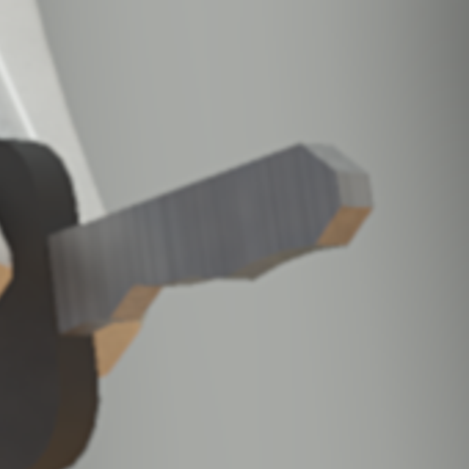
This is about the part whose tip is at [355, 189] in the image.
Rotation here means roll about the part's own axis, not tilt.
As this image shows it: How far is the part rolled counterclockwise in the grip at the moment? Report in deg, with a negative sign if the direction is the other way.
18.4
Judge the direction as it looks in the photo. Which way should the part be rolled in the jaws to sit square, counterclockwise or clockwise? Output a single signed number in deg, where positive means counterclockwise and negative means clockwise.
-18.4
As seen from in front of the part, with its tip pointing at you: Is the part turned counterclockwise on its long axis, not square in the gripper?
Yes
